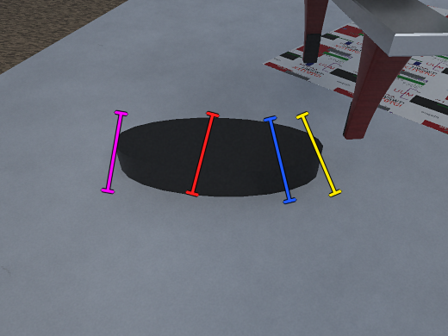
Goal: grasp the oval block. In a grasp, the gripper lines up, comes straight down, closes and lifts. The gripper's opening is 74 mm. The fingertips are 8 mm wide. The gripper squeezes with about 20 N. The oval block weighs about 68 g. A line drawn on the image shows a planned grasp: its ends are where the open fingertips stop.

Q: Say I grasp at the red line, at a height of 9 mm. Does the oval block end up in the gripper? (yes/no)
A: yes
